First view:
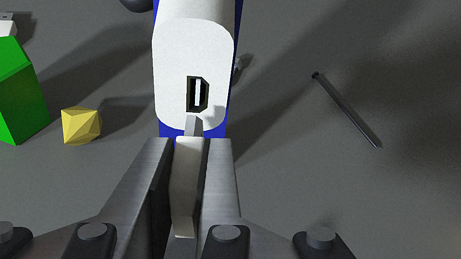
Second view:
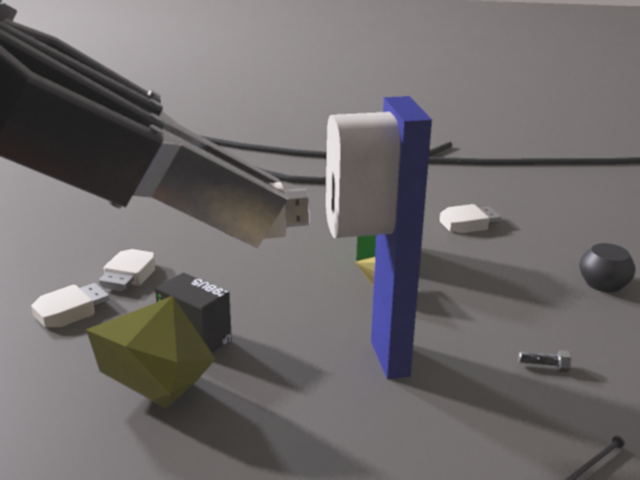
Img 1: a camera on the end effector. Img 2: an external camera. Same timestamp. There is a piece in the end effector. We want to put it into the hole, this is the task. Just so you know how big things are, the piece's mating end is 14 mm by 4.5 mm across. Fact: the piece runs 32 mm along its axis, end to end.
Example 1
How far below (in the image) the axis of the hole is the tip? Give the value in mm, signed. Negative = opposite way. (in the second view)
4
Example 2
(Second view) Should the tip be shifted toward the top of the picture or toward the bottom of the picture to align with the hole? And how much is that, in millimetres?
Up, 4 mm
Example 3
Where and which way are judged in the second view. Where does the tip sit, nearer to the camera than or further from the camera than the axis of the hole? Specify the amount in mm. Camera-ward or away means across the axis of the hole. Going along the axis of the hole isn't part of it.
Further, 2 mm
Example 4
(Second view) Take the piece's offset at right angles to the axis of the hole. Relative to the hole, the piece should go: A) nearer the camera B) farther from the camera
A
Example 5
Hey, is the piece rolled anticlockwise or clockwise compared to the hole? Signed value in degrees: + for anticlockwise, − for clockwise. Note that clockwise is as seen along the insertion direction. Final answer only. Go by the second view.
5
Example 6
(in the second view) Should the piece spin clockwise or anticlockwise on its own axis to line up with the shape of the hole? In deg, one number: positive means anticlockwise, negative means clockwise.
-5
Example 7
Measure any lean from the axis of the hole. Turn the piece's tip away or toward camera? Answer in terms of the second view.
away
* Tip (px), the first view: (195, 129)
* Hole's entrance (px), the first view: (197, 95)
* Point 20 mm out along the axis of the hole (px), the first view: (192, 148)
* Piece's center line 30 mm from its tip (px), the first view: (184, 222)
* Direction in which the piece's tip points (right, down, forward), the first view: [0.06, -0.80, 0.60]
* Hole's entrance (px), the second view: (333, 193)
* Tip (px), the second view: (308, 207)
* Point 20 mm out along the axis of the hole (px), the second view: (279, 197)
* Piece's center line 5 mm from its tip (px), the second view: (295, 208)
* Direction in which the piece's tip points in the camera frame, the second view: [0.99, -0.09, 0.13]
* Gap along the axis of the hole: 9 mm
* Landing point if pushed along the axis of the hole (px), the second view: (333, 205)
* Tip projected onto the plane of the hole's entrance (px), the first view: (197, 105)
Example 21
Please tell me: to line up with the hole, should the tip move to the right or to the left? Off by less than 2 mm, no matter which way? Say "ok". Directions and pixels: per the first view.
ok
